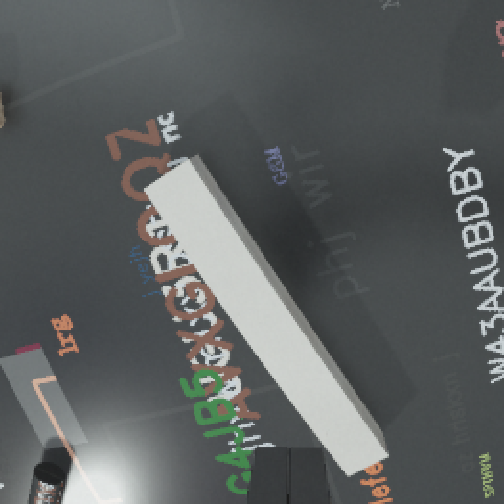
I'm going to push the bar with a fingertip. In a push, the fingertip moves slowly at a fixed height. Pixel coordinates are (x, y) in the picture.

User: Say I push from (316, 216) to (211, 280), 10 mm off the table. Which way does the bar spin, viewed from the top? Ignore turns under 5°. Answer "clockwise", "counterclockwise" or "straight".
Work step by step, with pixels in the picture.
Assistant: In the picture, it goes mostly left.
The center of mass is at (276, 328).
The push's line passes above the center of mass.
Pushing left, above the center of mass, turns it counterclockwise.
Answer: counterclockwise
